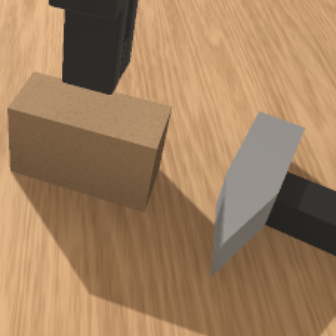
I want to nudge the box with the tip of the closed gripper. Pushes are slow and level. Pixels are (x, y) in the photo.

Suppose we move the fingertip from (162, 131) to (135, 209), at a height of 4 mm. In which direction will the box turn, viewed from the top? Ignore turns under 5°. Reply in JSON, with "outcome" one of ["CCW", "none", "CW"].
{"outcome": "CW"}
